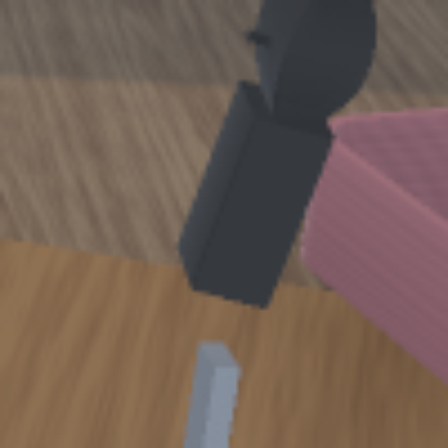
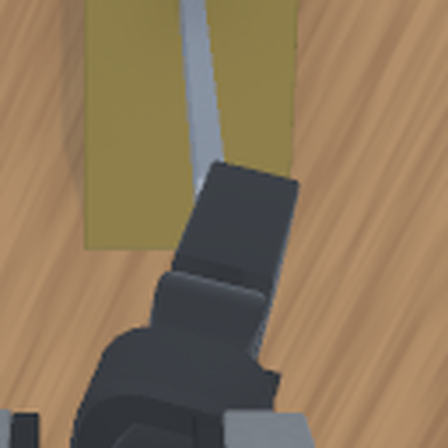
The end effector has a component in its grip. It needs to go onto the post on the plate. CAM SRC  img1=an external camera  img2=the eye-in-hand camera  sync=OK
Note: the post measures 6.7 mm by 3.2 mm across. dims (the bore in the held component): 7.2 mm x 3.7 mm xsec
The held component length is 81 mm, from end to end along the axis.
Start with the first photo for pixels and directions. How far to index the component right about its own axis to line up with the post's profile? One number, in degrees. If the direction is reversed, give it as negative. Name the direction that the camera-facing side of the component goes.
9
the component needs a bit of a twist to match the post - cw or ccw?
ccw
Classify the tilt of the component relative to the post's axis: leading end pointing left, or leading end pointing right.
Left
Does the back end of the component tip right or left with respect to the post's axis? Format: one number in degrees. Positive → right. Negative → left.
11
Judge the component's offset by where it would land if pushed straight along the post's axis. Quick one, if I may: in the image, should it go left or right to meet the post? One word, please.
right
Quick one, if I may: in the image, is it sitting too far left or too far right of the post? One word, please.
left
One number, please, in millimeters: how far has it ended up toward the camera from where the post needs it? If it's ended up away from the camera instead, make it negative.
+5 mm
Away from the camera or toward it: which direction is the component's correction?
Away from the camera.
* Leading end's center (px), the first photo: (220,277)
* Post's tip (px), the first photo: (219,355)
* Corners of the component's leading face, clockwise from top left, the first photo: (174,245), (250,265), (268,311), (190,291)
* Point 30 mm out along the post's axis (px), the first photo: (253,135)
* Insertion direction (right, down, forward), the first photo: [-0.04, 0.91, 0.41]
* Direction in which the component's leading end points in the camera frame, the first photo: [-0.24, 0.88, 0.40]
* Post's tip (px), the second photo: (211,205)
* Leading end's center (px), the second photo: (244,224)
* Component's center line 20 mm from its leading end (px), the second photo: (216,310)
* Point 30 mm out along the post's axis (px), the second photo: (225,338)
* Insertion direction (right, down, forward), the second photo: [0.01, -0.35, 0.94]
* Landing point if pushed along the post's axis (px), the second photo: (237,173)
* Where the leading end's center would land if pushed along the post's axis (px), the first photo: (206,370)
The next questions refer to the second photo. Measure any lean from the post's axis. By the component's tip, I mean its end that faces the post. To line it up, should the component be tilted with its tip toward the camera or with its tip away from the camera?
Tilt it 3° with its tip toward the camera.
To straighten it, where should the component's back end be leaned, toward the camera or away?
It should be leaned away from the camera.
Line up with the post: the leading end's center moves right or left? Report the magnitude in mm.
Left, 3 mm
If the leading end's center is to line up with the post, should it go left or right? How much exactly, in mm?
Left, 3 mm
